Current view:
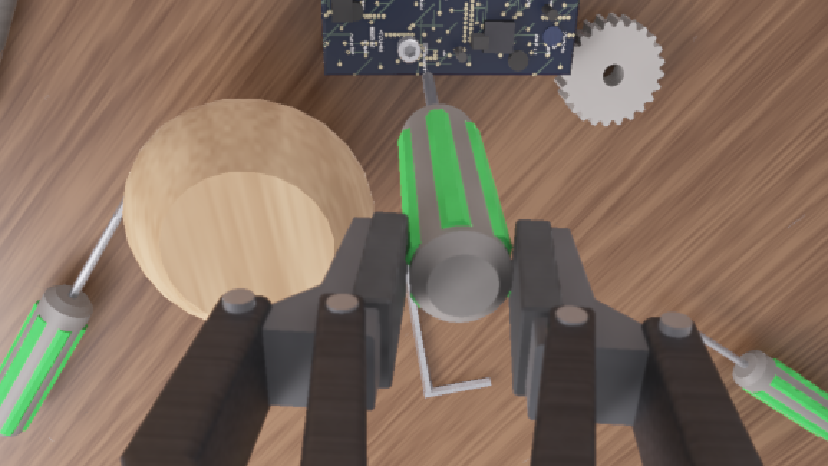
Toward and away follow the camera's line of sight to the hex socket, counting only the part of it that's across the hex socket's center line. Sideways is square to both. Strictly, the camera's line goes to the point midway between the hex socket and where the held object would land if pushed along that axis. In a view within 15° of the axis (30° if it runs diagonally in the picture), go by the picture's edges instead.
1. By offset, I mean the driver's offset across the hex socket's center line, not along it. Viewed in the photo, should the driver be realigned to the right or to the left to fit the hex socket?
Left

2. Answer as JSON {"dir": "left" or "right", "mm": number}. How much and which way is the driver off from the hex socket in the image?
{"dir": "right", "mm": 2.3}

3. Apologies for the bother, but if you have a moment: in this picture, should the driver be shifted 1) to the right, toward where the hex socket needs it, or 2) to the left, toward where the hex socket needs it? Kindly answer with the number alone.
2

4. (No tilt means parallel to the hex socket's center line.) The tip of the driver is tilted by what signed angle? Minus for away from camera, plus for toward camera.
-2°

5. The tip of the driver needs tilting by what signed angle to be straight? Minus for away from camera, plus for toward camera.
+2°

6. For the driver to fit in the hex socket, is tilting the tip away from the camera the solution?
No

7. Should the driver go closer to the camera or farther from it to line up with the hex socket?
Closer

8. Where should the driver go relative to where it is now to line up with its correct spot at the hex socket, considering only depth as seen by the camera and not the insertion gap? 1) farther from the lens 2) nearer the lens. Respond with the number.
2

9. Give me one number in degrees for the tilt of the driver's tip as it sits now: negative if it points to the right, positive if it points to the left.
-4°
